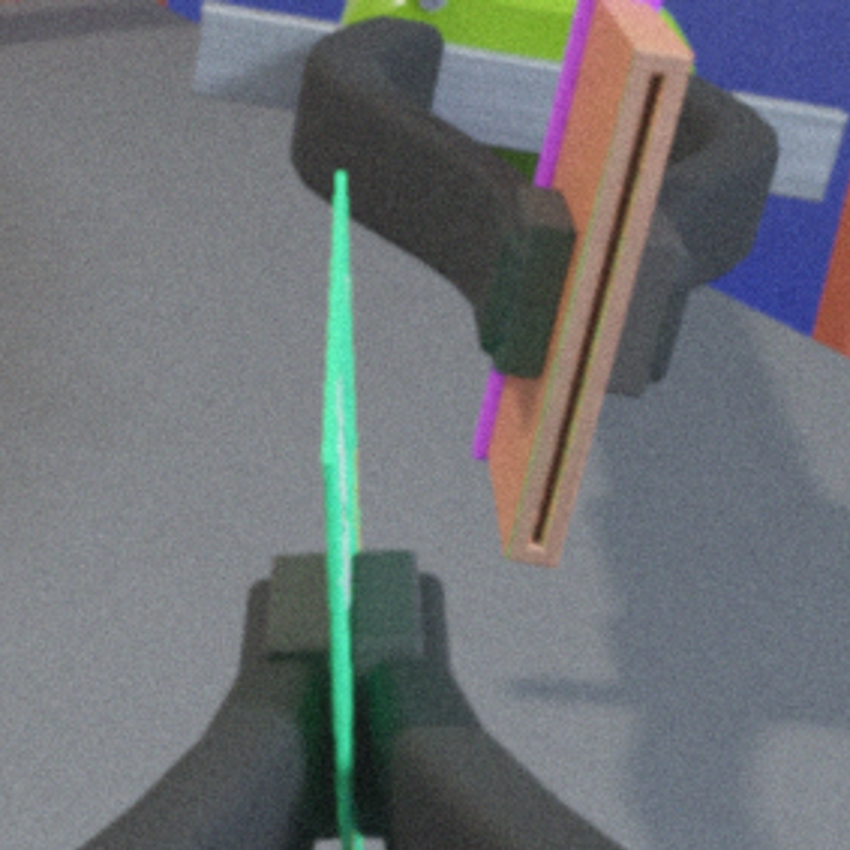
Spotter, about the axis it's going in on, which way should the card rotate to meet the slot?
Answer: Clockwise

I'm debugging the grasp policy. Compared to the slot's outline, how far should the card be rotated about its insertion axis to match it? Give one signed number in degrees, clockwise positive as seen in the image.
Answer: 13°

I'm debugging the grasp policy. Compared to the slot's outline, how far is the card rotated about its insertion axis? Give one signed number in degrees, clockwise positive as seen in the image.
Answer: -13°

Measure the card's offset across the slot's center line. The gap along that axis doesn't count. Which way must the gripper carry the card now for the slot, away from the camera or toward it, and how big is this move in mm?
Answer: Toward the camera, 4 mm.

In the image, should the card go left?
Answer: No
